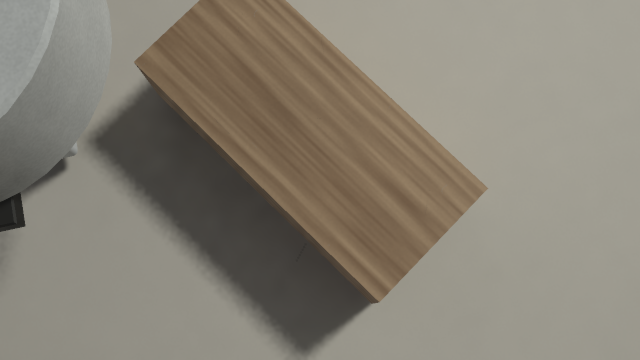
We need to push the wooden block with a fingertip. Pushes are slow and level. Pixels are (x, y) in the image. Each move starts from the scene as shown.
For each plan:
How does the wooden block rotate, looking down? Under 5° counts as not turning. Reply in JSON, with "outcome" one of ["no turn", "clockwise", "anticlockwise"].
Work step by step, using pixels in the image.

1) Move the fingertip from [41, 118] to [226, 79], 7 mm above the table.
Center of mass: [309, 137]
Looking along the push, its line passes 28 mm left of the center of mass.
Pushing on the left turns it clockwise.
Answer: {"outcome": "clockwise"}

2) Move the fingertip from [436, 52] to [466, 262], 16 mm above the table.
Center of mass: [309, 137]
Looking along the push, its line passes 44 mm left of the center of mass.
Pushing on the left turns it clockwise.
Answer: {"outcome": "clockwise"}
